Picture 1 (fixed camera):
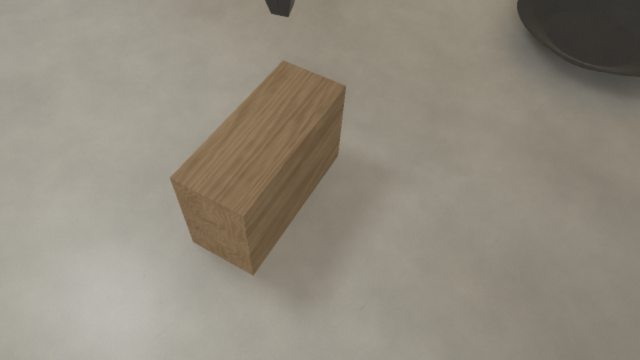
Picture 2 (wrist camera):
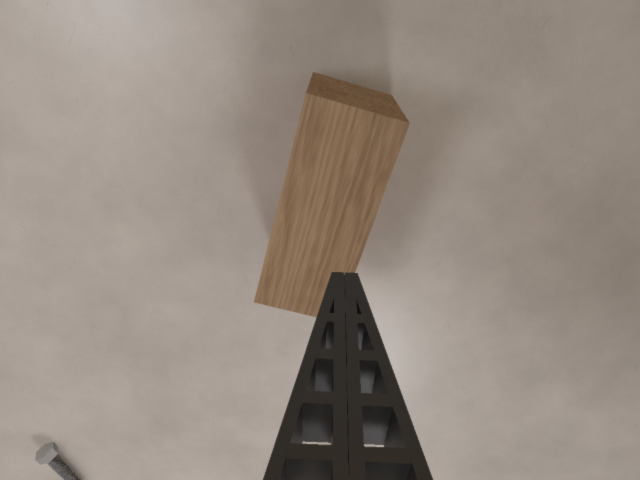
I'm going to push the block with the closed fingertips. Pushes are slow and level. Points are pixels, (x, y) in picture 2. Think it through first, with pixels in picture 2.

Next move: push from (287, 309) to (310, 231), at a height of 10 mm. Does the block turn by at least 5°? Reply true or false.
Center of mass: (324, 195)
The line of the push goes through the center of mass.
That leaves almost no lever to turn it.
Answer: false
